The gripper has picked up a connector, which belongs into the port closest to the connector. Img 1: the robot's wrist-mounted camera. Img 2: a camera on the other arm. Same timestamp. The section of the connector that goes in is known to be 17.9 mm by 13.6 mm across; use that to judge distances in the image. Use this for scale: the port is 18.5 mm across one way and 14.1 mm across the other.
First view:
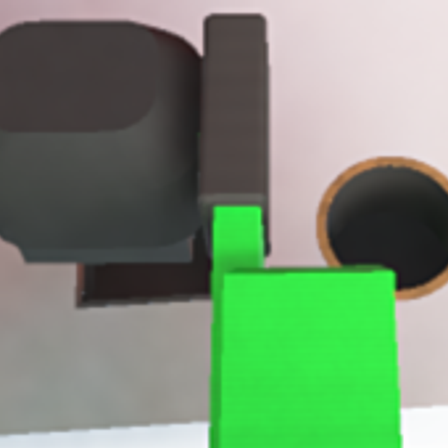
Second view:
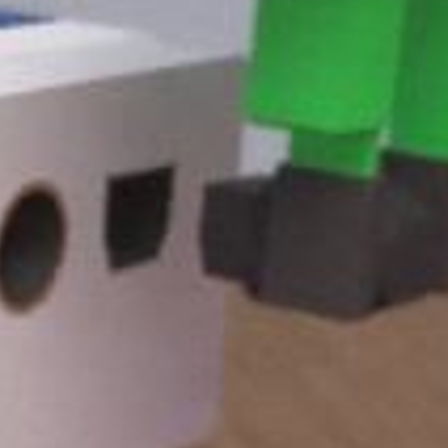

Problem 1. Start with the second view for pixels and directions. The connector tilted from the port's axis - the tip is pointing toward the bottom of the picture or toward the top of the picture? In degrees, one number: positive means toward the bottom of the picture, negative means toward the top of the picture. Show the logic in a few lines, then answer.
Tip at (229, 223)
20 mm back along its center line: (358, 249)
If it were straight, that would be at (358, 250)
The difference has a component of 0.1 px toward the top of the picture
At about 7.26 px/mm, that's 0.1 / 7.26 = 0.0 mm
Its tail end leans asin(0.0 / 20) = 0° that way
=> 0

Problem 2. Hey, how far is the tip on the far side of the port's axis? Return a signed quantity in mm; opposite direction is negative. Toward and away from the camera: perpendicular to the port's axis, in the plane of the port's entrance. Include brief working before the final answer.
The second view: tip at (229, 223), port at (138, 218)
The first view: tip at (113, 206), port at (160, 240)
Let g be the gap along the axis, d the offset away from the second view's camera, and s the offset downward in the second view
s ≈ -1.9 mm
In the second view it looks 12.6 mm out along the axis: 0.87 g + 0.49 d = 12.6
In the first view it looks -4.0 mm across the axis (right is positive): -0.89 d + 0.46 s = -4.0
Solving: g = 12.5 mm, d = 3.5 mm
=> 3.5

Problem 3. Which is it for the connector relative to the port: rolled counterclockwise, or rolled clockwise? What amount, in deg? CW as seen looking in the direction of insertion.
3 deg clockwise
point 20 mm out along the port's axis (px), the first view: (140, 165)
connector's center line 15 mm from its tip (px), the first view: (92, 142)
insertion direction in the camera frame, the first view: [0.01, 0.52, 0.85]
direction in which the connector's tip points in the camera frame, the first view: [0.01, 0.52, 0.85]
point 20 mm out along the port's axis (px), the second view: (262, 244)
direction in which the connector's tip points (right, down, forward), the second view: [-0.78, -0.17, 0.60]
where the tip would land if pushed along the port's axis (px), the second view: (153, 208)
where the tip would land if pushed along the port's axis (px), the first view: (128, 250)
